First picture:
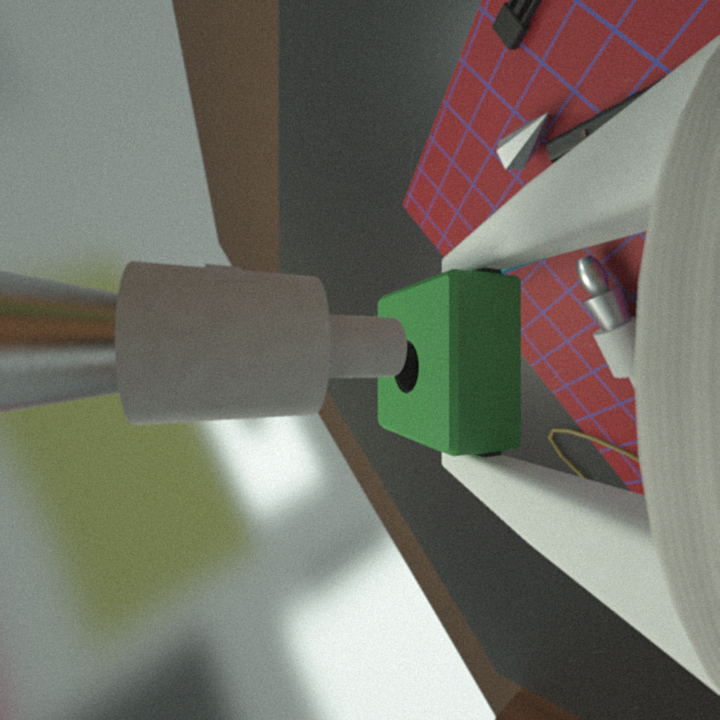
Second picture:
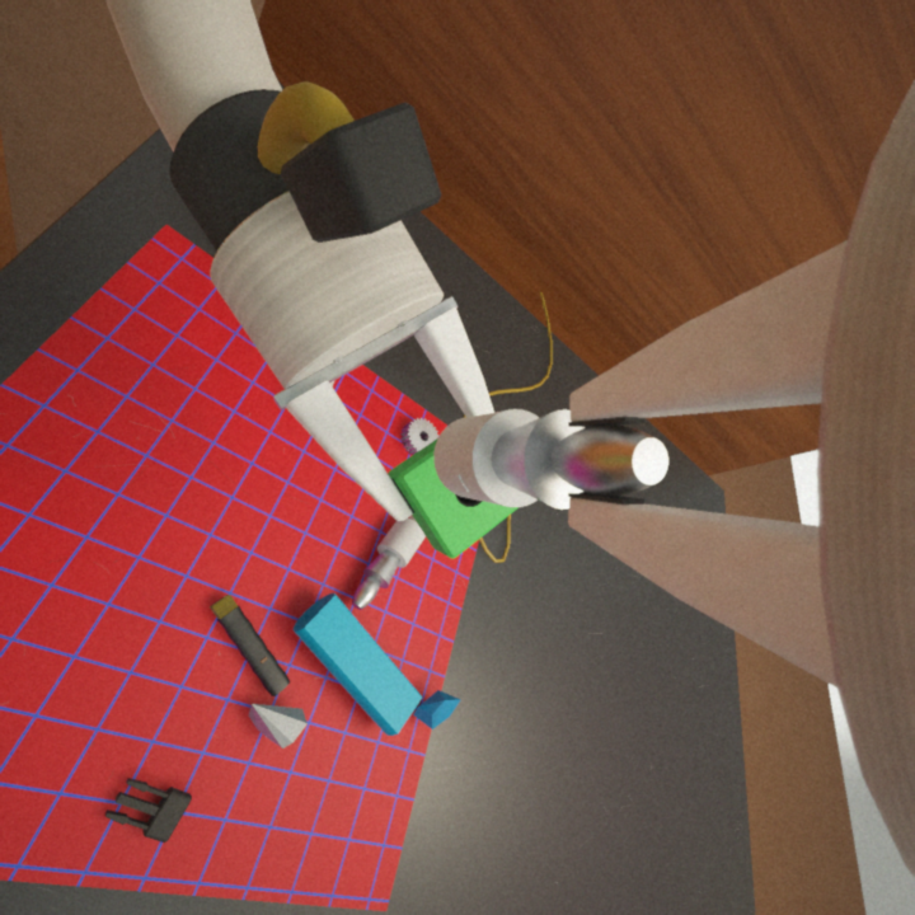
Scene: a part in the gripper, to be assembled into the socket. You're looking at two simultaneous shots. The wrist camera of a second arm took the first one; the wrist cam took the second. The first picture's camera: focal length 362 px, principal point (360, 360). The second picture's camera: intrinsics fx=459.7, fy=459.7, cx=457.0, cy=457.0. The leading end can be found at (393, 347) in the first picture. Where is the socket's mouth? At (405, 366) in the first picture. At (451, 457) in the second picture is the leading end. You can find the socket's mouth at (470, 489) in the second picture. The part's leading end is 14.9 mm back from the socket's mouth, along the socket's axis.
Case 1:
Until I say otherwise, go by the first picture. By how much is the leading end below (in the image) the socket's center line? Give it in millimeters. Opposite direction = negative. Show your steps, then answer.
Leading end at (393, 347), socket at (405, 366)
Gap along the axis ≈ 14.9 mm
Pushed straight in, it lands at (444, 348)
Its miss has a component of 18.4 px up in the image
Scale that way ≈ 3.47 px/mm
Offset = 18.4 / 3.47 = 5.3 mm
Final answer: -5.3
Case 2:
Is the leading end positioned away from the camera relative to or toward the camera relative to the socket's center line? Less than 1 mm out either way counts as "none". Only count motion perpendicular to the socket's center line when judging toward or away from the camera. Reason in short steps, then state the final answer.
The first picture: leading end at (393, 347), socket at (405, 366)
The second picture: leading end at (451, 457), socket at (470, 489)
Let g be the gap along the axis, d the offset away from the first picture's camera, and s the offset downward in the first picture
s ≈ -5.3 mm
In the first picture it looks 2.9 mm out along the axis: 0.88 g + 0.47 d + 0.01 s = 2.9
In the second picture it looks -12.0 mm across the axis (down is positive): 0.73 d - 0.69 s = -12.0
Solving: g = 14.8 mm, d = -21.4 mm
Final answer: Toward
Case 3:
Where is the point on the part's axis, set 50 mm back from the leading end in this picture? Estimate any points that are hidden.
(163, 344)
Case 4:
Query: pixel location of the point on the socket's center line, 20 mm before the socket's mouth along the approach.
(345, 367)
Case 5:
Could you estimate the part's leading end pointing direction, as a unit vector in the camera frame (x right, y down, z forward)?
[0.93, 0.00, 0.36]
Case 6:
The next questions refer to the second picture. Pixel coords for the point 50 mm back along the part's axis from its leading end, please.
(509, 458)
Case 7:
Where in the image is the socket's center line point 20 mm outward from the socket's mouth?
(490, 492)
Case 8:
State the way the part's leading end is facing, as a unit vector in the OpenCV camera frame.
[-0.39, -0.01, 0.92]
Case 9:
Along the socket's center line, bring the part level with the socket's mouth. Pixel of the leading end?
(438, 456)
